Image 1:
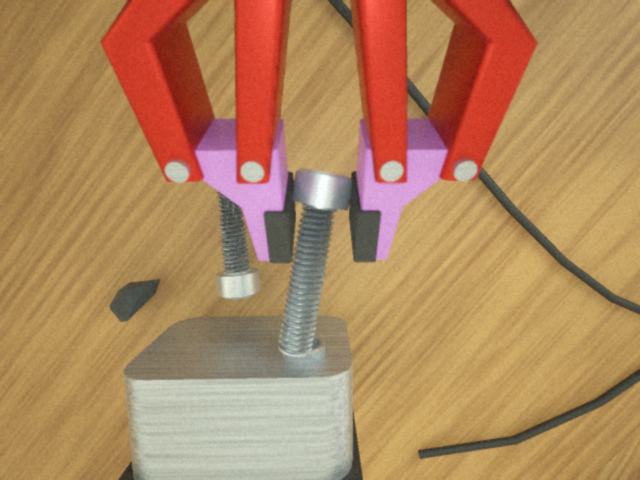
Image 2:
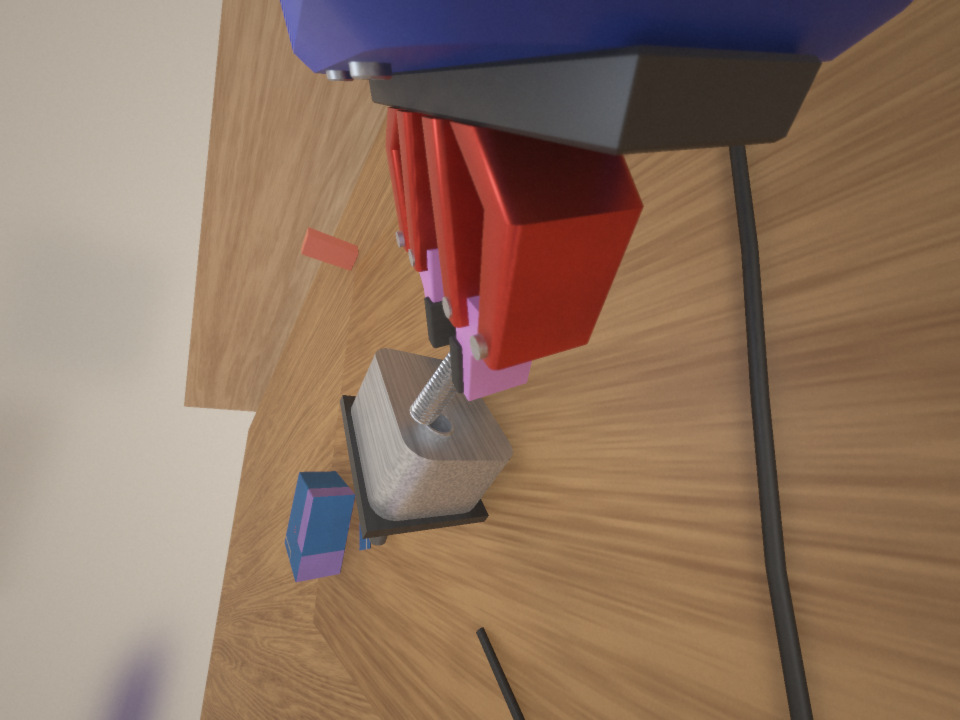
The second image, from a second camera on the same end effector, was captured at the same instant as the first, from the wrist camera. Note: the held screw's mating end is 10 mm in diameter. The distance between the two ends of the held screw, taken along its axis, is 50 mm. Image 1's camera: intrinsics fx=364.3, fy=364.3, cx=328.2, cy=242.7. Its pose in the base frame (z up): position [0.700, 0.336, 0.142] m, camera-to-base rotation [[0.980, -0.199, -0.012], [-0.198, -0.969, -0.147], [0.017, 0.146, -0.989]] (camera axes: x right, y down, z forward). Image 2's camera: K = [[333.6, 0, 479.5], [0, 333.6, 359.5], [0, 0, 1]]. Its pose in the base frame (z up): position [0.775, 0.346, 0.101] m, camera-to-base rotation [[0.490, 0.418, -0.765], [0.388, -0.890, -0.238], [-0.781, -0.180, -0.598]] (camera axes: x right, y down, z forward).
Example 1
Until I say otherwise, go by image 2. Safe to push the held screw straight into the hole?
No. Swing the held screw's back end 6° left and 9° farther from the camera, pivoting on its tip. Shift the held screw 6.7 mm right and 2.2 mm farther from the camera. Then push it straight in.
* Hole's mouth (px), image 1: (303, 342)
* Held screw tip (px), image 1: (294, 349)
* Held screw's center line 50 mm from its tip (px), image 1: (325, 173)
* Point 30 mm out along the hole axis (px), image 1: (301, 245)
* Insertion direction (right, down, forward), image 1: [0.01, 0.99, 0.15]
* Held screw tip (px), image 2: (422, 414)
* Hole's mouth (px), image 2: (439, 422)
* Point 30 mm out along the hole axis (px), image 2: (478, 355)
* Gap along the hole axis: 1.0 mm
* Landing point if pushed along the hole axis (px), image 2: (420, 416)
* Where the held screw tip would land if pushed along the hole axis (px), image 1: (294, 352)
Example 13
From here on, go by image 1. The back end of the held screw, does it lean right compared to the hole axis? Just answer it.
Yes
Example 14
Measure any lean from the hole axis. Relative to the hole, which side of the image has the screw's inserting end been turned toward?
Left
